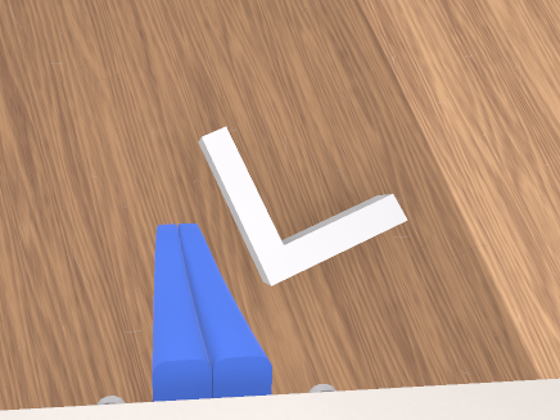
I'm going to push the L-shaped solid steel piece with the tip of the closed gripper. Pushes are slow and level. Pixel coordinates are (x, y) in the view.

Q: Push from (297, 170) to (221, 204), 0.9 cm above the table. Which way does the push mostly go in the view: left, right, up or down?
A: left

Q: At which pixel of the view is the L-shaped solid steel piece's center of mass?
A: (286, 216)

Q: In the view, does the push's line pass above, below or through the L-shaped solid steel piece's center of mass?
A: Above it

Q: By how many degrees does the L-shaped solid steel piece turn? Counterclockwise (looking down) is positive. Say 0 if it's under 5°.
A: 19
